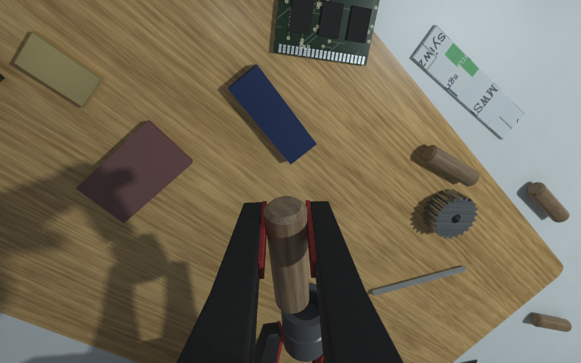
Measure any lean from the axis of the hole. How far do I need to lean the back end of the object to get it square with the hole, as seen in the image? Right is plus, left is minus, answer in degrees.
1.9°

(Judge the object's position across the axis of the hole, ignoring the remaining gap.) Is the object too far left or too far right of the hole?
left
